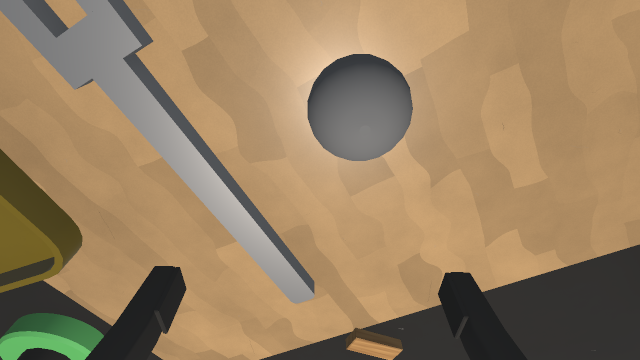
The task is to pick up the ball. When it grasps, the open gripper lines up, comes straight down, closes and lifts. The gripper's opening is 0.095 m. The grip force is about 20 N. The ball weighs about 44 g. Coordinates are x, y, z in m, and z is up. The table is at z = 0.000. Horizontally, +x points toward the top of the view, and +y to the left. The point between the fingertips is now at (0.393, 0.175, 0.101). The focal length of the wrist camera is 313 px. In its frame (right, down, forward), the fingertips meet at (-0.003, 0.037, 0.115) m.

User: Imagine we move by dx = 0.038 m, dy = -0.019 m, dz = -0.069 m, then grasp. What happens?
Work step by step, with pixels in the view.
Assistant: Open fingertips: (257, 110) and (451, 116)
Their height above the table: 0.032 m
Way in: clear.
The fingers overlap it by 0.020 m from their tips.
Width at the pads: 0.049 m
Once gripped, the pads press on it about 10° from head-on.
Weight: about 44 g
Center of mass: (358, 109), 0.001 m horizontally from the middle of where it's gripped
The pads can hold that.
Answer: It's held firmly, and lifts cleanly.

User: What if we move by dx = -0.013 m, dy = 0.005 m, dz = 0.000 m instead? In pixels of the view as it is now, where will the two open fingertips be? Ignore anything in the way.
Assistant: (177, 299) and (420, 304)

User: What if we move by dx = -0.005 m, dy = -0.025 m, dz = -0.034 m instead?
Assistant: (267, 226) and (468, 230)
